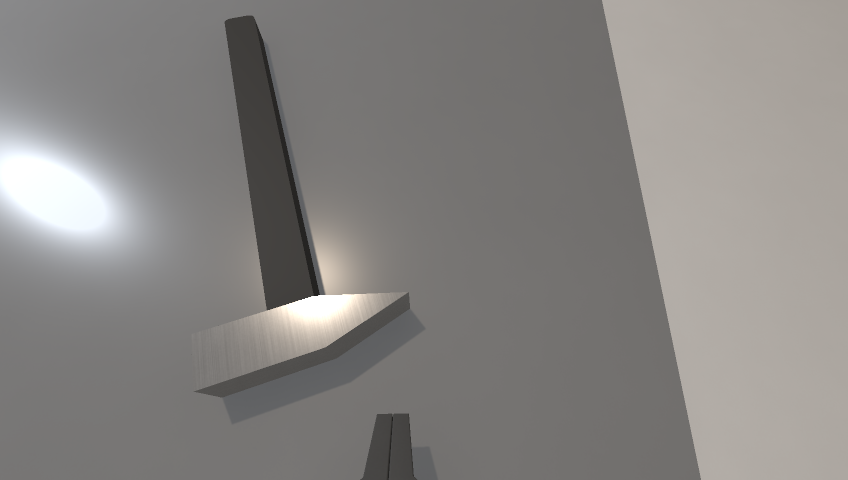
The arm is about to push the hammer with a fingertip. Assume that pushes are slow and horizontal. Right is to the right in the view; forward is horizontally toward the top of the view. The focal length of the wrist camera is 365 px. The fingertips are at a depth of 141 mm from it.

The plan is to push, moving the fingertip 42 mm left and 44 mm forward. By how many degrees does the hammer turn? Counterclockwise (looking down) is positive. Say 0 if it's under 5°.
0

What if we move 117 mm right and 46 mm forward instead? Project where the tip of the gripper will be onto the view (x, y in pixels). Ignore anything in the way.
(658, 315)

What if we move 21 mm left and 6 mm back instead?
(337, 449)
